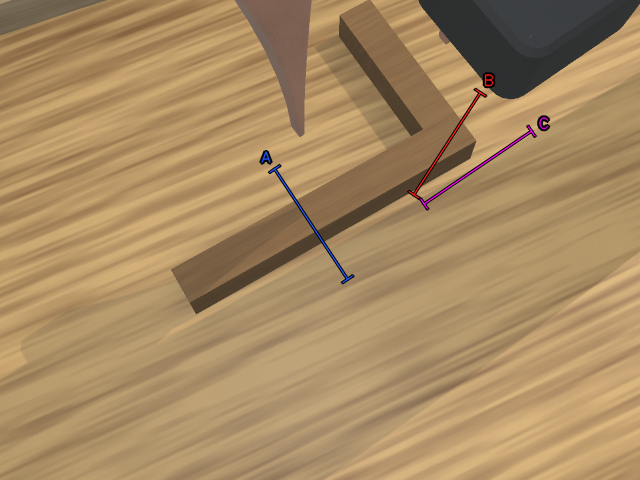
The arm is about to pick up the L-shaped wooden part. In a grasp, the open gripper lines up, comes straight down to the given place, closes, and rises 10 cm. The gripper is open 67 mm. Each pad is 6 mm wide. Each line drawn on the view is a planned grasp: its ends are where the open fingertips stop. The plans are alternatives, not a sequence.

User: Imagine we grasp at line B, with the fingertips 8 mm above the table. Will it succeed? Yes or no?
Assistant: No

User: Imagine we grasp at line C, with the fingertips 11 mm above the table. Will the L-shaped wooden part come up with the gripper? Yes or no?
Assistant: No
